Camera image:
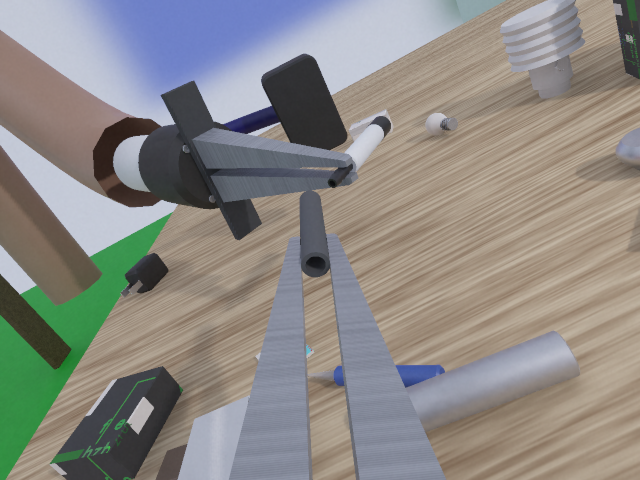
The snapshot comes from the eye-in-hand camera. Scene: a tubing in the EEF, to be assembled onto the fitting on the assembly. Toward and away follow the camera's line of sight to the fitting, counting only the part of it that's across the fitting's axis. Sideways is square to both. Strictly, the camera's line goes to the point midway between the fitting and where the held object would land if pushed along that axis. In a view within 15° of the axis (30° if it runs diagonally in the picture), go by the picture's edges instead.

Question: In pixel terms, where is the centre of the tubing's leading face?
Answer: [310, 200]
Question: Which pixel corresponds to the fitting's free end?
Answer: [332, 183]
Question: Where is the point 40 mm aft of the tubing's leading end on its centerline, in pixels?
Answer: [314, 249]
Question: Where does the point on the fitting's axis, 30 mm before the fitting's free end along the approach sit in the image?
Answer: [298, 223]
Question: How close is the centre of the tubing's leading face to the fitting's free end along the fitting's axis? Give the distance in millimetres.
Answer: 13.3 mm
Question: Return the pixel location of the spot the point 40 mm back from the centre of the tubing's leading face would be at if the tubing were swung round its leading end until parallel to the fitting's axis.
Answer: [255, 262]
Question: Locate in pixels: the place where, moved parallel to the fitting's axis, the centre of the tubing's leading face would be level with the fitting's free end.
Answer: [324, 184]
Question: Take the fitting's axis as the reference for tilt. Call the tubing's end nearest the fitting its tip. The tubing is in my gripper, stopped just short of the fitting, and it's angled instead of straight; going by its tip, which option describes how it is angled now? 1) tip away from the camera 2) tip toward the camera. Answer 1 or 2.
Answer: 1
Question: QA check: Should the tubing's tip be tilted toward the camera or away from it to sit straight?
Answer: The tip should be tilted 27° toward the camera.
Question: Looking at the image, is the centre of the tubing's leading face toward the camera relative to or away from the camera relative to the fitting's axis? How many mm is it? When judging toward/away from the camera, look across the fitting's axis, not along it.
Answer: away, 3.0 mm
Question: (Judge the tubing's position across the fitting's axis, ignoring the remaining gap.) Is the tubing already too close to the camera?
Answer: No
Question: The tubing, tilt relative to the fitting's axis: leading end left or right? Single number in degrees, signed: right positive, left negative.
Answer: -16
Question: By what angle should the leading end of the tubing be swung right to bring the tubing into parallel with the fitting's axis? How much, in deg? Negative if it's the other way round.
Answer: +16
